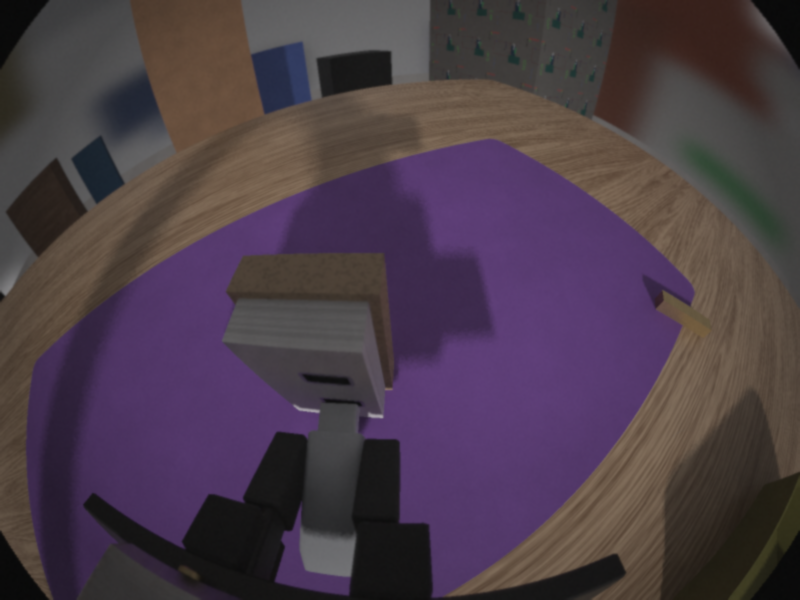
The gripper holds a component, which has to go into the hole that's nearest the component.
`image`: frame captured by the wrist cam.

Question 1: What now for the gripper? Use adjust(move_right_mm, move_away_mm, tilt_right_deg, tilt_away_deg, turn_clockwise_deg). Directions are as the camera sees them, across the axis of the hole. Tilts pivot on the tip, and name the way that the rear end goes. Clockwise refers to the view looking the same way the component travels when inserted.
adjust(0.6, 1.4, -2, 3, 0)

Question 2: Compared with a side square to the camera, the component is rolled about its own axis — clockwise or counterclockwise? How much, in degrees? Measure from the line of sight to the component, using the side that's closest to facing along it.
14 degrees counterclockwise

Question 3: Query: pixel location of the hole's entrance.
[342, 402]

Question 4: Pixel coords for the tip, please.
[340, 405]

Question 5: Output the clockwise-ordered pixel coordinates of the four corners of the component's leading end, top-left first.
[320, 402], [357, 403], [359, 408], [324, 407]

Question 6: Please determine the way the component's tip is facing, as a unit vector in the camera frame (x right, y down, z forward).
[0.00, -0.78, 0.63]

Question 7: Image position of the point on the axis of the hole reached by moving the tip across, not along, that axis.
[342, 407]

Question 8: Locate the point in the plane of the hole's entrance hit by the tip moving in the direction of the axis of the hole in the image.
[340, 401]
